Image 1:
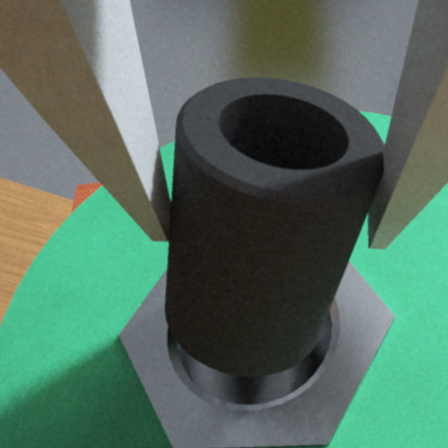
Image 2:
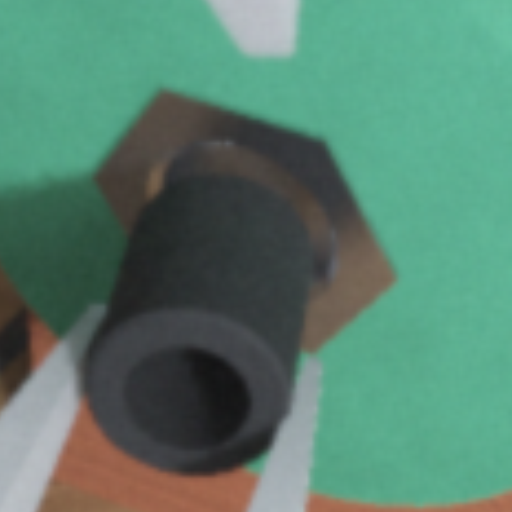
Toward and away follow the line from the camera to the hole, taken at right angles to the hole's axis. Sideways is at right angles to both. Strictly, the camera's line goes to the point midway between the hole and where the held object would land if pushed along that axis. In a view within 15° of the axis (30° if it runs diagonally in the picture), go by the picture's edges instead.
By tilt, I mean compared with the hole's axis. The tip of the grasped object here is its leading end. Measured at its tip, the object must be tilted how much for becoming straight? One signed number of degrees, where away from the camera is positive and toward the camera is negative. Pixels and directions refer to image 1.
+5°

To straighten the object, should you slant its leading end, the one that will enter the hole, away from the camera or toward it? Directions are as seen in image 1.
away

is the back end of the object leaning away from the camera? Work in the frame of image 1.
yes

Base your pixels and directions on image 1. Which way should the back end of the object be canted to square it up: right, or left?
It should be canted left.

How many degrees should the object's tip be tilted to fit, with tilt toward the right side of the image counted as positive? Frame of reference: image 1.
22°

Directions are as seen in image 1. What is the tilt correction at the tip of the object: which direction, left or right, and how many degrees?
Right, 22°
